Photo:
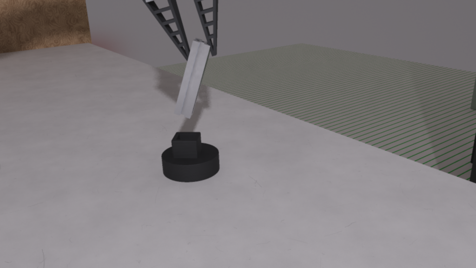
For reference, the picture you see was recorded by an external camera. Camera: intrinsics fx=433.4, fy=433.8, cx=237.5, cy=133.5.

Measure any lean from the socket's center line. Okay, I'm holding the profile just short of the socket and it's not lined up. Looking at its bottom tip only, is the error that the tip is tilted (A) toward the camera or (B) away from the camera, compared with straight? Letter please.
B
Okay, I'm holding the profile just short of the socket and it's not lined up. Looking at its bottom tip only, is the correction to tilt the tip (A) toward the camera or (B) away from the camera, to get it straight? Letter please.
A
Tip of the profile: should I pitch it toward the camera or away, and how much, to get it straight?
Toward, 3.6°
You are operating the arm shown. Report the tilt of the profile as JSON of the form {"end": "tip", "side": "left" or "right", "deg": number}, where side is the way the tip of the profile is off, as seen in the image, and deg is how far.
{"end": "tip", "side": "left", "deg": 18.3}
